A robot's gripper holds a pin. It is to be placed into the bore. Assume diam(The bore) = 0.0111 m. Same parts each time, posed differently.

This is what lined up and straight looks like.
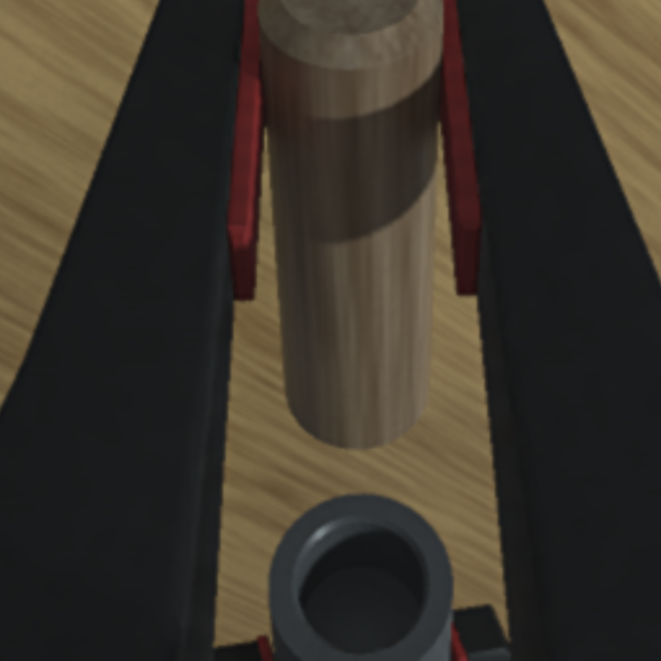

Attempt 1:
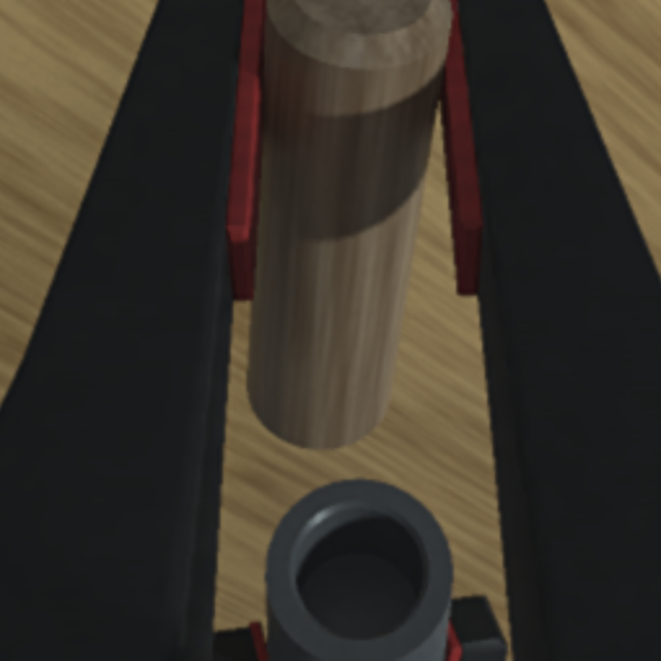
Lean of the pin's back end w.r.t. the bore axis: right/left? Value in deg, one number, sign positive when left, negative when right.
-3
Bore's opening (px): (359,567)

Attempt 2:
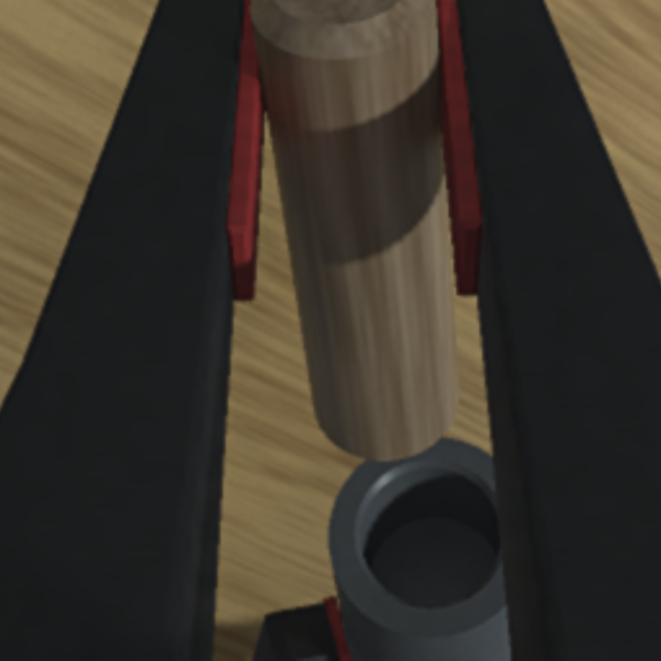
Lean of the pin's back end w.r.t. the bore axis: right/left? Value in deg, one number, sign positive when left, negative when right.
0
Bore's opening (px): (430,530)

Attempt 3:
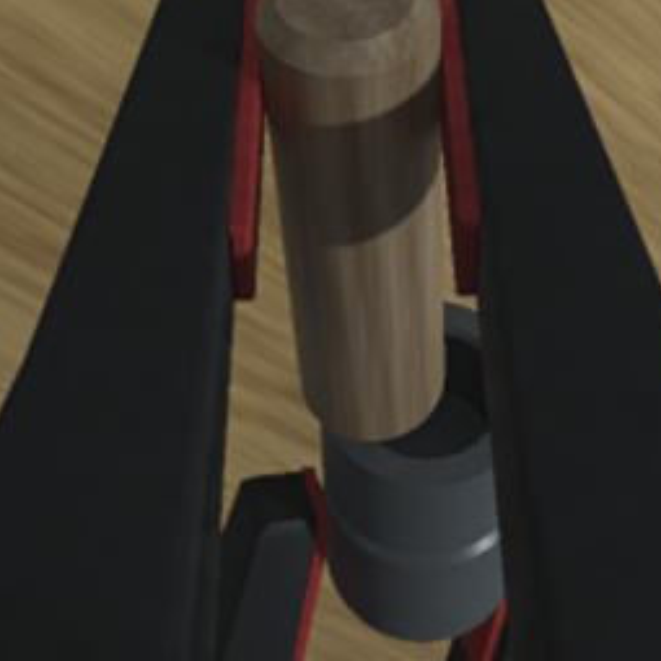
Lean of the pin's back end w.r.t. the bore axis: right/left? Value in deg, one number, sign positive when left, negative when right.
2
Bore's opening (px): (425,386)
